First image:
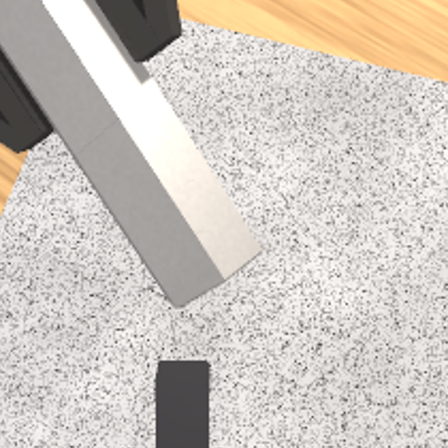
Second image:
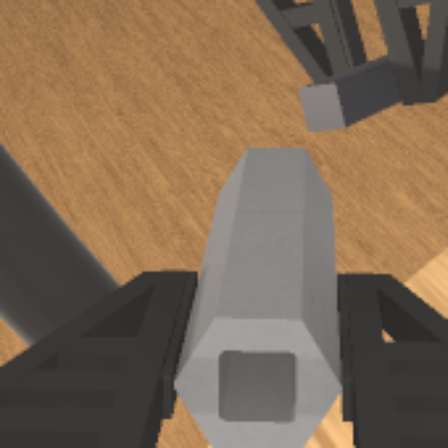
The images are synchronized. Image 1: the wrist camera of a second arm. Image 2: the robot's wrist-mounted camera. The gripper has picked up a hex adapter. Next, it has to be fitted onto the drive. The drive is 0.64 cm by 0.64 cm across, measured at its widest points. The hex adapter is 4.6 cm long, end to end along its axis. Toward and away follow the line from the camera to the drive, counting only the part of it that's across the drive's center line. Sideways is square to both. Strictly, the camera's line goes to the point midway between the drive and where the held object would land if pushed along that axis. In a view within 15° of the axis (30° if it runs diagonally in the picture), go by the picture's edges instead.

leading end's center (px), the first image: [216, 279]
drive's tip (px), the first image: [183, 371]
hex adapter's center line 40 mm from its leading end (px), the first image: [38, 7]
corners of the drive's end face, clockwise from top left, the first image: [158, 360], [209, 360], [209, 382], [154, 382]
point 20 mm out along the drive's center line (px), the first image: [182, 208]
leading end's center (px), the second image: [275, 193]
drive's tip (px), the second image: [321, 108]
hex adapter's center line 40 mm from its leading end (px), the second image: [261, 350]
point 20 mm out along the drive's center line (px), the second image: [228, 147]
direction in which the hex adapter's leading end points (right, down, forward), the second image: [0.02, -0.20, 0.98]
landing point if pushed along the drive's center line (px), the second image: [313, 174]
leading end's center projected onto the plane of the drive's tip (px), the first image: [216, 342]
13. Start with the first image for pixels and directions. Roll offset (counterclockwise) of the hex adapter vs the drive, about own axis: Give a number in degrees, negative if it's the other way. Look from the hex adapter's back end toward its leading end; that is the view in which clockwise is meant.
-16
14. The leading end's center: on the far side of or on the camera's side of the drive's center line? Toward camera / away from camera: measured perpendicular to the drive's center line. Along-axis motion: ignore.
far side
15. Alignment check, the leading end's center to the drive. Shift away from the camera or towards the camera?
towards
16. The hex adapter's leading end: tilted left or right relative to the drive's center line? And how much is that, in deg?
right, 33 deg
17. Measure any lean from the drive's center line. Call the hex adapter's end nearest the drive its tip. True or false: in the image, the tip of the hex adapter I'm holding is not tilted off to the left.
True
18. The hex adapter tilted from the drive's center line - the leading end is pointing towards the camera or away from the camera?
towards
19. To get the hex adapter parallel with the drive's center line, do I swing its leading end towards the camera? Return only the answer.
no
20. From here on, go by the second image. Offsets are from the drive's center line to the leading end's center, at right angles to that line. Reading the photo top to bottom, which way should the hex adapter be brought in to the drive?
Toward the top
